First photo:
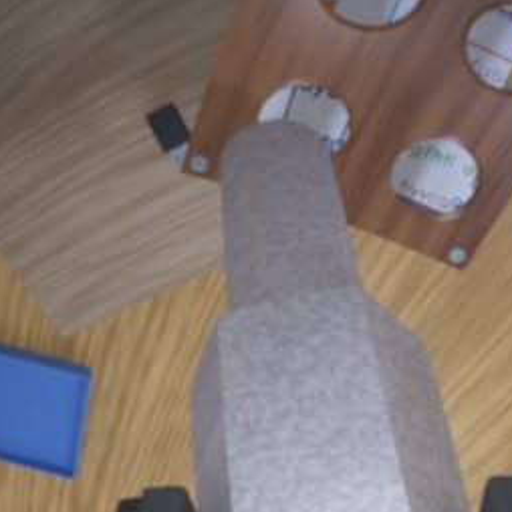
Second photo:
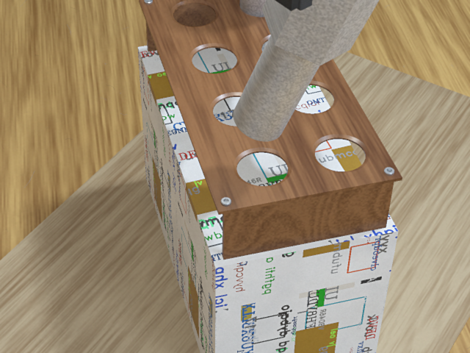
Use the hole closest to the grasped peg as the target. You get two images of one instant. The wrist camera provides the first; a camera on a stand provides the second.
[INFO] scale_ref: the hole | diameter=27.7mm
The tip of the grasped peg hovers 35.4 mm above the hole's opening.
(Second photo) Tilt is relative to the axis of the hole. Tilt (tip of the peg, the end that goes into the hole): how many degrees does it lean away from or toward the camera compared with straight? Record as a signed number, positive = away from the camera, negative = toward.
7°
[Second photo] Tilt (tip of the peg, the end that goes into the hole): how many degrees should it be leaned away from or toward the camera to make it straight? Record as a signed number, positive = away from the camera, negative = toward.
-7°
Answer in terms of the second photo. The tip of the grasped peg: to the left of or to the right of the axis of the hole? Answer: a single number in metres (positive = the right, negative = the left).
-0.0032
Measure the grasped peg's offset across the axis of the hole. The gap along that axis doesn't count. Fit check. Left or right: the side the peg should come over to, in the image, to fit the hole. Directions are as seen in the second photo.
Right
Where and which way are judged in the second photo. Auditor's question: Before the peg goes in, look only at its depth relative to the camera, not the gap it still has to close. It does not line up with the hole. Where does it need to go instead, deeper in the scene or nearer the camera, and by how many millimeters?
Deeper in the scene, 3.8 mm
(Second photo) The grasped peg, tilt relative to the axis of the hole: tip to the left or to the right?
left
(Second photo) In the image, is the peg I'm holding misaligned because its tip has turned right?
No
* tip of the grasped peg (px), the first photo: (274, 163)
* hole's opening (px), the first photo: (302, 127)
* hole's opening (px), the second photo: (262, 166)
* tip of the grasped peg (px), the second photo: (258, 120)
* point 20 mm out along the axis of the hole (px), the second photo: (263, 138)
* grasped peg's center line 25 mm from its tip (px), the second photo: (275, 88)
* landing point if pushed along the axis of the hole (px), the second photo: (256, 171)
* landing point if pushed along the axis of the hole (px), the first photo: (286, 129)
